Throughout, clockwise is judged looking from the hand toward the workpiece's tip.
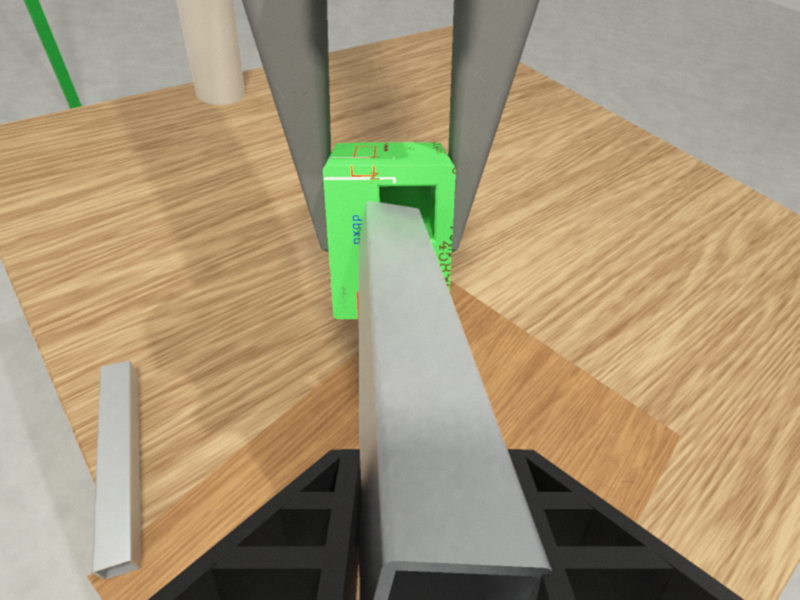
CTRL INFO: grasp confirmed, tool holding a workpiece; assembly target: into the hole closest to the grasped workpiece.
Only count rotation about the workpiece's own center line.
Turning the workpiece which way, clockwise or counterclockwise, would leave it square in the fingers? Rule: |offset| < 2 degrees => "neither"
Counterclockwise
